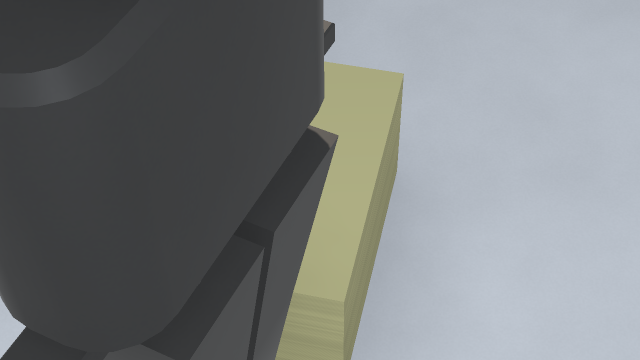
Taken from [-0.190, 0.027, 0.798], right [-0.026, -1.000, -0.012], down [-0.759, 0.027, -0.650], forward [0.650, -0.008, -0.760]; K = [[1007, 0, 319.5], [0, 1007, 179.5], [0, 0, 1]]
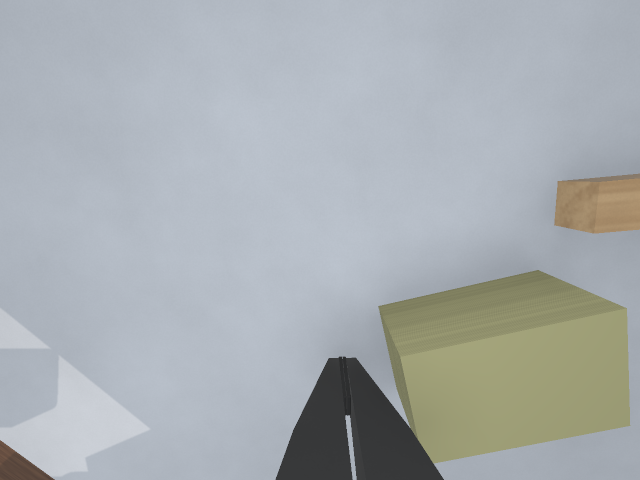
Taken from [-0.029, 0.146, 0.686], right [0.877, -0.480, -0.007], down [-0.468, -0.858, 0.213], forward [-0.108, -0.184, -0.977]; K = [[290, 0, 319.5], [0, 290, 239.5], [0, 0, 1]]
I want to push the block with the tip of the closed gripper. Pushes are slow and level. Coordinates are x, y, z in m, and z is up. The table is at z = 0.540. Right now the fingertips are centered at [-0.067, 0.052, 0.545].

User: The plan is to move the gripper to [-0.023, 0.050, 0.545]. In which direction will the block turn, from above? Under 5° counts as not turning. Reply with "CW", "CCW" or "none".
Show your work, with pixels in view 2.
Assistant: The push goes from [342, 364] to [417, 333].
In view 2, it goes mostly right.
The center of mass is at [486, 357]. Projected to the push's height, it's at [468, 337].
The push's line passes above the center of mass.
Pushing right, above the center of mass, turns it clockwise.
Answer: CW

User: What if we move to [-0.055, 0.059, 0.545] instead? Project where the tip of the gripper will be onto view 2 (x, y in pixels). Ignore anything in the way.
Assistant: [356, 345]

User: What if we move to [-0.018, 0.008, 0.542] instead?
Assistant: [454, 386]
